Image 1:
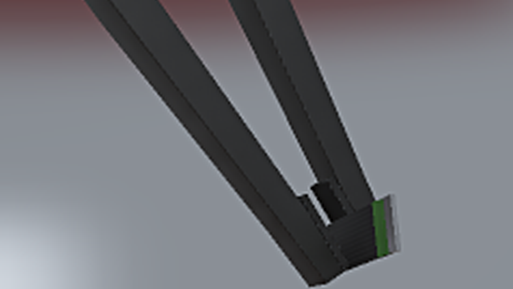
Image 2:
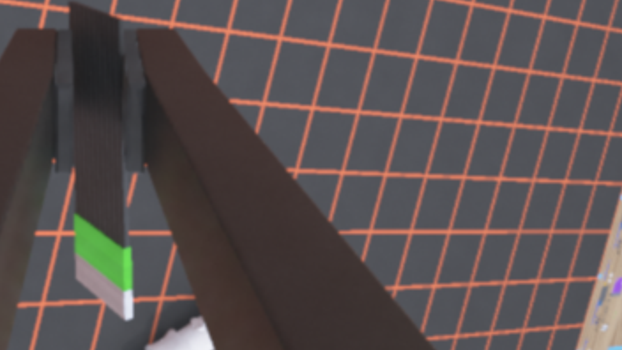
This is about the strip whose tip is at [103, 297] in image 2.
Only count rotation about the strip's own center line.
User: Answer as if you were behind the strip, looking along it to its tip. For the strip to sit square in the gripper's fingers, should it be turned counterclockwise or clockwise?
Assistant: clockwise
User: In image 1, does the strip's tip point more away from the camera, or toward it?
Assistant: toward
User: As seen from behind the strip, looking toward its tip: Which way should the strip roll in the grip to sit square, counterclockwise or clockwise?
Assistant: clockwise
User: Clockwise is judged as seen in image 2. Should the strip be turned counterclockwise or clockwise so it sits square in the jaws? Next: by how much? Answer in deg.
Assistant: clockwise, 29.1°
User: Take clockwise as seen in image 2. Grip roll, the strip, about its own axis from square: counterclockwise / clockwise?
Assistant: counterclockwise
